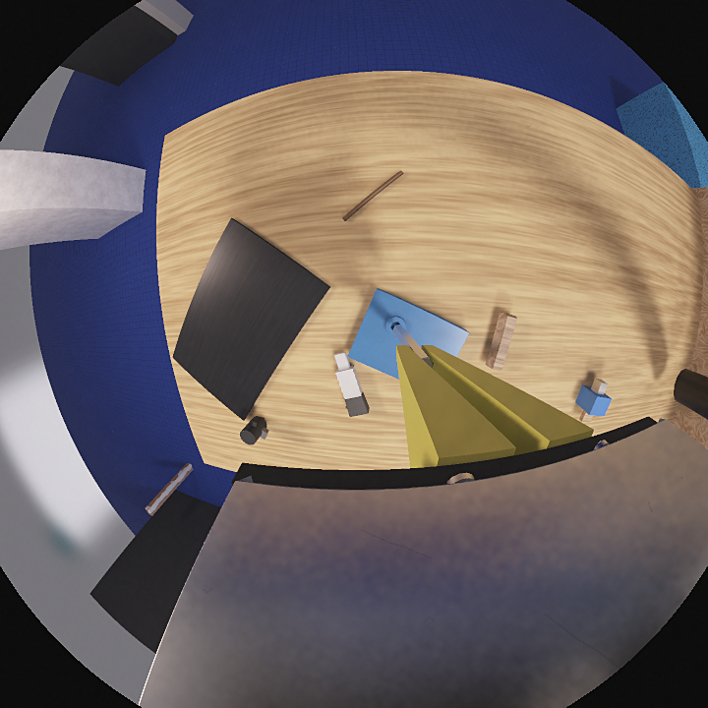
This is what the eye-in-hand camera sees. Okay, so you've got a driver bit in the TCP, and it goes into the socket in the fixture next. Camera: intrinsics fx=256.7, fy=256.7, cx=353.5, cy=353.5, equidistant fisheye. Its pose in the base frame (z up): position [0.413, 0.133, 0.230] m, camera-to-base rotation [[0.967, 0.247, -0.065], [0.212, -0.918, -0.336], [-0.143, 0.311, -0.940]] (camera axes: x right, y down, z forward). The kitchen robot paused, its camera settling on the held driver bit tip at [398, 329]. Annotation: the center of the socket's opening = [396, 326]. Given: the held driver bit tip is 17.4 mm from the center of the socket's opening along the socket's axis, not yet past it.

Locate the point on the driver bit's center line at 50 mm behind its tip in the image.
[411, 346]
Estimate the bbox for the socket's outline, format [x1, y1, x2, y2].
[390, 322, 401, 331]
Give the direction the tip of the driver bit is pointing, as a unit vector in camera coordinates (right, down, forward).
[0.01, -0.30, 0.95]
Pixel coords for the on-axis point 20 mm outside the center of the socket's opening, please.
[396, 332]
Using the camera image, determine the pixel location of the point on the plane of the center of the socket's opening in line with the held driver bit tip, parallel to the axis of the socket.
[397, 325]
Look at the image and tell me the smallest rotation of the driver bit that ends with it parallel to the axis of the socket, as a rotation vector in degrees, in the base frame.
[3, -7, 0]
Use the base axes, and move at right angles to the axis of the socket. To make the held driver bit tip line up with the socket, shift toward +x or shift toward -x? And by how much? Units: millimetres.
-x, 1.0 mm
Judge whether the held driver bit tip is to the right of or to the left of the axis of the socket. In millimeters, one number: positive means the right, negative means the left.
1.4
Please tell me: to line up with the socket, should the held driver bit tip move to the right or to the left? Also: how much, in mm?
left, 1.4 mm
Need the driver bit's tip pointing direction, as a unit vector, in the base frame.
[-0.13, -0.05, -0.99]
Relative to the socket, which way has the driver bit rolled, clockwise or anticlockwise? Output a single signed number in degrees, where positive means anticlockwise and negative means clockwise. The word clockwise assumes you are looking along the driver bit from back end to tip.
5
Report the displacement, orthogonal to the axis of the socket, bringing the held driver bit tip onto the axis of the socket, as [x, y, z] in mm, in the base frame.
[-1.0, -2.0, 0.0]
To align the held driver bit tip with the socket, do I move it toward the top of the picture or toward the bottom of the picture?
down
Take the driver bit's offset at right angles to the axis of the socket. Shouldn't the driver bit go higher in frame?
No
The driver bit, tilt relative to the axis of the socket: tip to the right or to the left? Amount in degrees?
left, 8 degrees
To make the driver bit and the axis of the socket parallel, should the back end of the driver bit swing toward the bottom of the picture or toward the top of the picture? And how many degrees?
down, 1 degree
